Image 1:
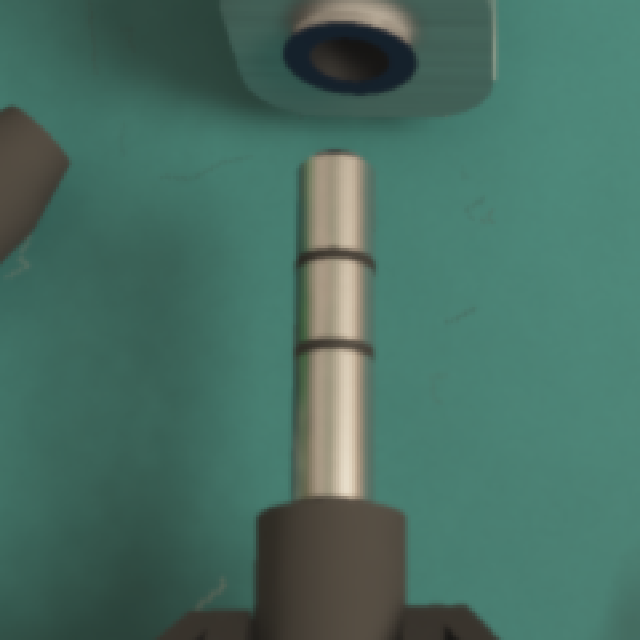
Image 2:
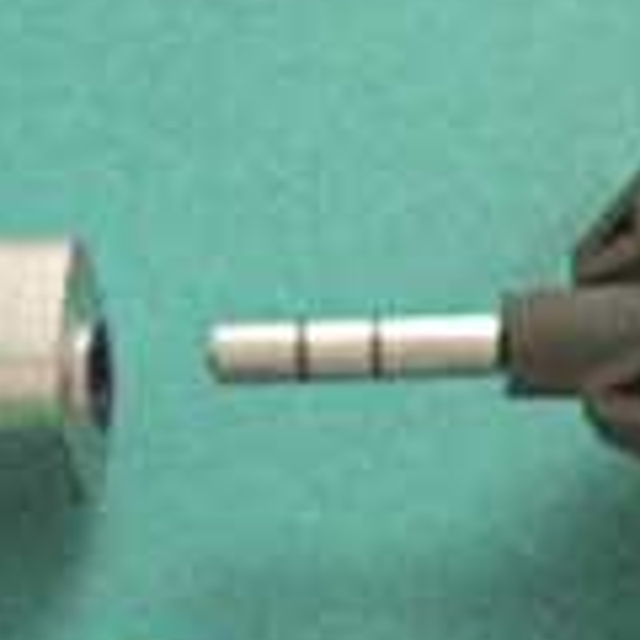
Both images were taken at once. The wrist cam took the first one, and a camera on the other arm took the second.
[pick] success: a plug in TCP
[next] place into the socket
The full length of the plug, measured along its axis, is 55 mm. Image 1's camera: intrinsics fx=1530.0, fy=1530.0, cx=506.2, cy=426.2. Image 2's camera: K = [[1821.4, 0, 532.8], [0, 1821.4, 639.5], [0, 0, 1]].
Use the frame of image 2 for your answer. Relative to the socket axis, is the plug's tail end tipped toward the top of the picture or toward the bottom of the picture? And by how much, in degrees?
2 degrees up
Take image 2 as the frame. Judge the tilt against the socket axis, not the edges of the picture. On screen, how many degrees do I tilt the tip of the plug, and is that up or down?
2°, up
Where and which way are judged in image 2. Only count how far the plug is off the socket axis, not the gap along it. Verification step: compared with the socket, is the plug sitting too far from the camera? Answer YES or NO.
NO
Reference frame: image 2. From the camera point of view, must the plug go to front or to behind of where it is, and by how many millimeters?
To behind, 2.8 mm
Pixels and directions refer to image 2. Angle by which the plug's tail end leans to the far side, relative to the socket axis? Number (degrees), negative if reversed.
2
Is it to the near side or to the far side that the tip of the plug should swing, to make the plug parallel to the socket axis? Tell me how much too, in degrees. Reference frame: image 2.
2 degrees to the far side
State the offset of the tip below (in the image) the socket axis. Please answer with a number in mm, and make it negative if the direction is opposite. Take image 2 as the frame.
-2.0
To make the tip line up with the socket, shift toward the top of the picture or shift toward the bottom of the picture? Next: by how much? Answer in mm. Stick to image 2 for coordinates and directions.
2.0 mm down
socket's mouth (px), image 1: [350, 59]
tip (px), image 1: [336, 162]
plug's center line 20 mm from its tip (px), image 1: [333, 393]
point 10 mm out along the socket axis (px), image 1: [343, 162]
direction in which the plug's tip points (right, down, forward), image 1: [-0.02, -0.95, 0.31]
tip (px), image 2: [210, 356]
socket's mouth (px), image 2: [100, 376]
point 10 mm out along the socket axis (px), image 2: [197, 375]
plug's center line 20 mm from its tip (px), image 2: [406, 349]
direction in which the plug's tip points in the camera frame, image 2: [-1.00, 0.04, -0.04]
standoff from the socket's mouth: 11.9 mm
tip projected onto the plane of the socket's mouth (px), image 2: [93, 356]
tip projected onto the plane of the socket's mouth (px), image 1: [345, 36]
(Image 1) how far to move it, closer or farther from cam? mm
farther, 3.4 mm
